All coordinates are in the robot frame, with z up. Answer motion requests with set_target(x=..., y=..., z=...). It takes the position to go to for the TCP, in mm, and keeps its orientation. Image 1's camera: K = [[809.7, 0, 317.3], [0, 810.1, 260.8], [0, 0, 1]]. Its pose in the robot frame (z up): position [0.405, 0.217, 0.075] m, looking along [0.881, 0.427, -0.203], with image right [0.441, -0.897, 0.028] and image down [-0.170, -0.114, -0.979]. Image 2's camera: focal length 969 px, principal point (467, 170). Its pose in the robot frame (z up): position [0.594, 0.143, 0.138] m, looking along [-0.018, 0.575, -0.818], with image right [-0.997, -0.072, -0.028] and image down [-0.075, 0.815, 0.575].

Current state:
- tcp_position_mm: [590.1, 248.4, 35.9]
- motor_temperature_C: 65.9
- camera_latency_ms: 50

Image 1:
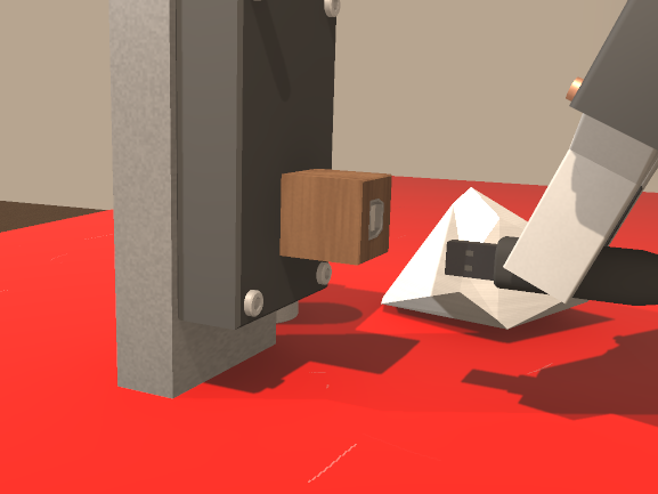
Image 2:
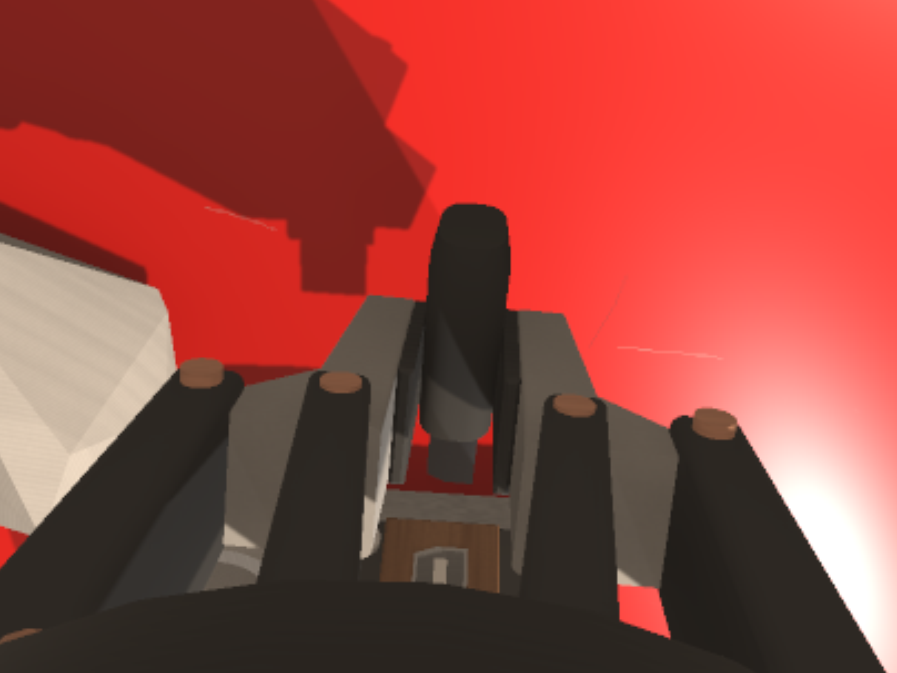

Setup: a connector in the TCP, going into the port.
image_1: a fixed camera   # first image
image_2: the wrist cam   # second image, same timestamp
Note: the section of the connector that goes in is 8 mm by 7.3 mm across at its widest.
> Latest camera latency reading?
50 ms
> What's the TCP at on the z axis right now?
35.9
